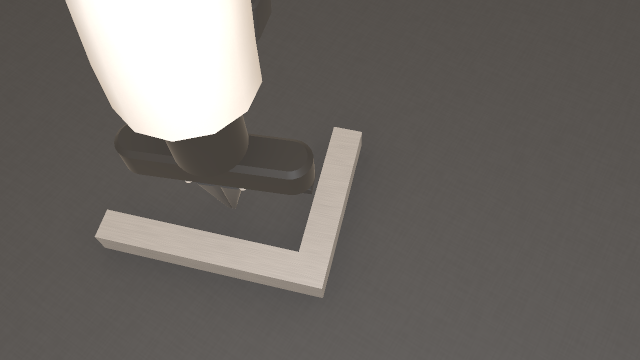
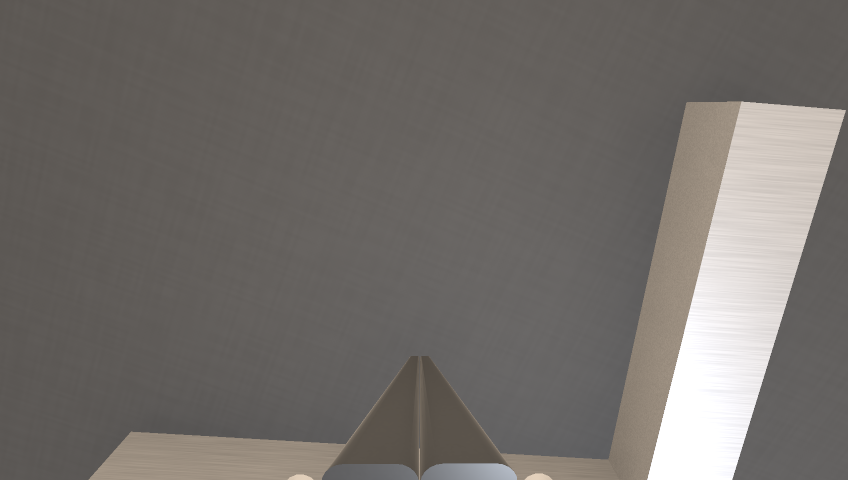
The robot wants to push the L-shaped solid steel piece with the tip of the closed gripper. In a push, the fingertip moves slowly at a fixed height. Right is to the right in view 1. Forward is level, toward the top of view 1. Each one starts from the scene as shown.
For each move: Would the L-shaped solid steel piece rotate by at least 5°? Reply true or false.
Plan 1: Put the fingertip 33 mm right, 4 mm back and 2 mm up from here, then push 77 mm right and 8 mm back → true
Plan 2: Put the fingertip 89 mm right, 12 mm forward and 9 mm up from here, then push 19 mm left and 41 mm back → false
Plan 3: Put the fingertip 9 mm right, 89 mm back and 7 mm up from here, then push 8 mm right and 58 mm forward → false
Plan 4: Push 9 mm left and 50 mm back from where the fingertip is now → true
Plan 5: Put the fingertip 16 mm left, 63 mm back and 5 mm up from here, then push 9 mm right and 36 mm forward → true
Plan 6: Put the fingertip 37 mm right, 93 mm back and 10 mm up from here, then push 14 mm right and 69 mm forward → true
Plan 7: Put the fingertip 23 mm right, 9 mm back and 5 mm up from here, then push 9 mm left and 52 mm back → false
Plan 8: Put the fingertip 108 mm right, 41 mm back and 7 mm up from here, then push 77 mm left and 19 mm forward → false
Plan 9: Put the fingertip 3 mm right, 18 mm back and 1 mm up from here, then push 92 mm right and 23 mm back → false
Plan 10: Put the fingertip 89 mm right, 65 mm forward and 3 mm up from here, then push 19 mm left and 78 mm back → true
